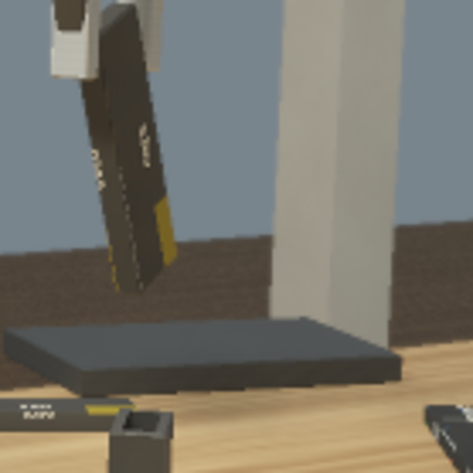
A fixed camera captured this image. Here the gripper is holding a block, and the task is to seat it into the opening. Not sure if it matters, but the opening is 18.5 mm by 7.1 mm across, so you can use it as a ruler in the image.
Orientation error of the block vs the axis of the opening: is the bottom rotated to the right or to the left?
Right
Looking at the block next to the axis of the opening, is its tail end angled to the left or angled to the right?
Left
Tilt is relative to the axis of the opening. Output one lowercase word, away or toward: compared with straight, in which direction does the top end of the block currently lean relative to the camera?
toward
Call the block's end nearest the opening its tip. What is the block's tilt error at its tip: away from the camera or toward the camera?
The tip is off by 18.6° away from the camera.
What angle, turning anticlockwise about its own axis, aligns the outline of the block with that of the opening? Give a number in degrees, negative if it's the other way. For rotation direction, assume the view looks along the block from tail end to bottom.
23.6
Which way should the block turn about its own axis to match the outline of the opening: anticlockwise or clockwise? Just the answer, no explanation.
Anticlockwise
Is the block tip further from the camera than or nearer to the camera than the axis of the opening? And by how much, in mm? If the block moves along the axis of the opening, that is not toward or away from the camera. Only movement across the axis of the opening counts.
Can't tell exactly from this view: probably between 12.0 mm nearer and 2.0 mm further. A closer look or another angle would help.
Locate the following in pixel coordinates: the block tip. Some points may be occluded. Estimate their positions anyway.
[147, 274]
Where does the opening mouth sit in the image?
[142, 421]
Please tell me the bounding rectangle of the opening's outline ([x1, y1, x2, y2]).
[121, 410, 161, 432]
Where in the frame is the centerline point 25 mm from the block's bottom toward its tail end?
[129, 169]
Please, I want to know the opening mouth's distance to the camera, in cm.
56.9 cm
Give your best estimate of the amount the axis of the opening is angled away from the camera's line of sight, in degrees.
77.2
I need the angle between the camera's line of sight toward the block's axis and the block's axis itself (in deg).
62.3
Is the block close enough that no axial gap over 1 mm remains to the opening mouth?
No
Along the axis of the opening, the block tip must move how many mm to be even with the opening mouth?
31.6 mm
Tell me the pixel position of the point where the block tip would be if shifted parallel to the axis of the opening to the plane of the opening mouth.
[141, 421]
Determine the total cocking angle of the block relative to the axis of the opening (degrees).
21.4
